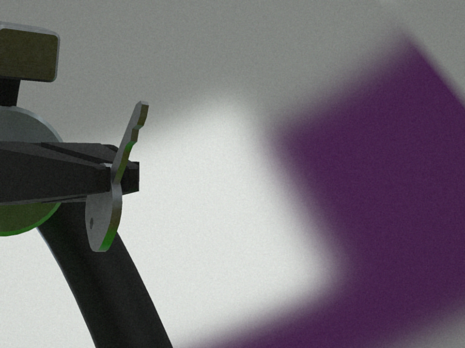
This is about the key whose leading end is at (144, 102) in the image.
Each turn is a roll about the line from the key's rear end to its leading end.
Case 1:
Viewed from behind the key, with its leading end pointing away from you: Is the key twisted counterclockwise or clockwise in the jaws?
Counterclockwise
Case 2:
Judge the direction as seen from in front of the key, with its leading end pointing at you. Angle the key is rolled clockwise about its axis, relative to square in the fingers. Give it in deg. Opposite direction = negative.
8
